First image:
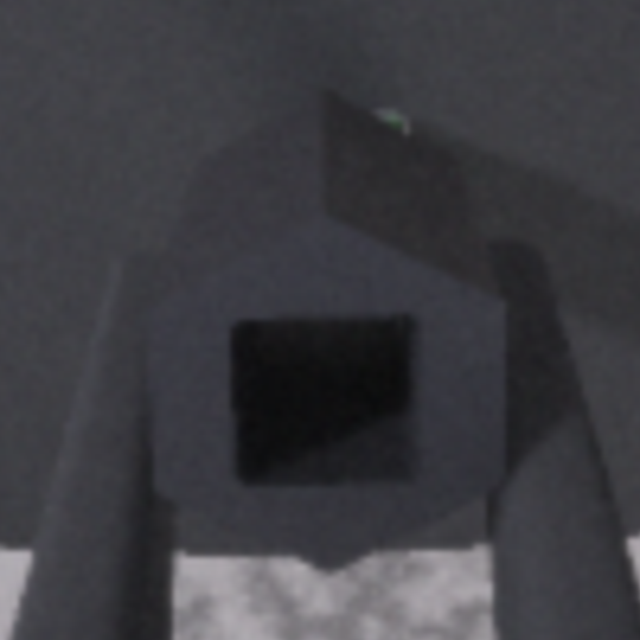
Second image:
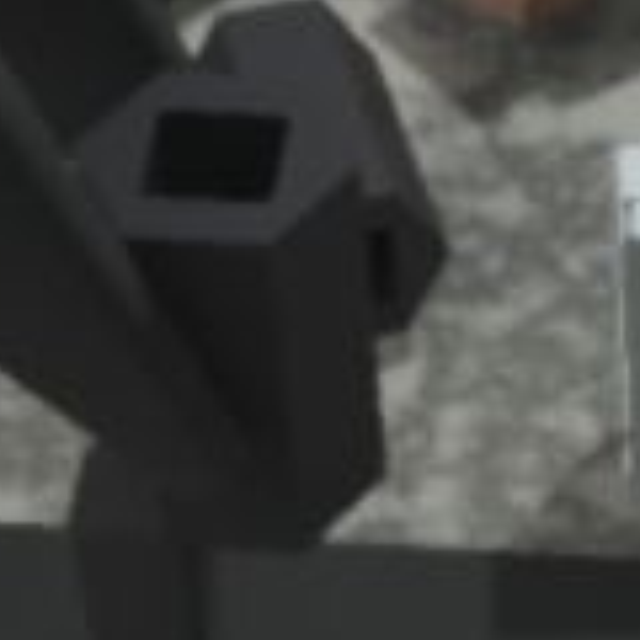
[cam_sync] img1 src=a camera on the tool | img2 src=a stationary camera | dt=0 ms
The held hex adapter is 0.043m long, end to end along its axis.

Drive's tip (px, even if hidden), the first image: (370, 342)
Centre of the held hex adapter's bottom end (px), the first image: (328, 229)
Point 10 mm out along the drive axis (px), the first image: (372, 380)
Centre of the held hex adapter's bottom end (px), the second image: (254, 469)
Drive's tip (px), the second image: (135, 489)
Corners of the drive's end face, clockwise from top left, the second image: (85, 443), (205, 449), (186, 535), (64, 528)
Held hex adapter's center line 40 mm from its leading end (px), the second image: (217, 175)
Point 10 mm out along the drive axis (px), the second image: (124, 419)
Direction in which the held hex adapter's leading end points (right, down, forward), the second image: [-0.02, 0.63, 0.77]
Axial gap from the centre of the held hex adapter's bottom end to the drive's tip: 0 mm
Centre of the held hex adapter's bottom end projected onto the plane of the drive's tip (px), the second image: (254, 470)
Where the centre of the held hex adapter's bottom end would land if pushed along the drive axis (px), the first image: (328, 228)

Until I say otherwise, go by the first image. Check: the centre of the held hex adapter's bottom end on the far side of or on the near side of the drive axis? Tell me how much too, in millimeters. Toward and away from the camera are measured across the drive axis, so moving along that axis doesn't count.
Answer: Near side, 12 mm

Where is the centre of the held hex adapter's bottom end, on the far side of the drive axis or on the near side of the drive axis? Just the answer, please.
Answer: Near side

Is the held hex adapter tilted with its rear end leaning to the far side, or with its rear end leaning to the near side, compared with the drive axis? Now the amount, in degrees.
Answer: 0°

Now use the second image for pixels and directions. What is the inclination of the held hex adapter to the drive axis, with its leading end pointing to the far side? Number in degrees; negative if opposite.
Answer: 0
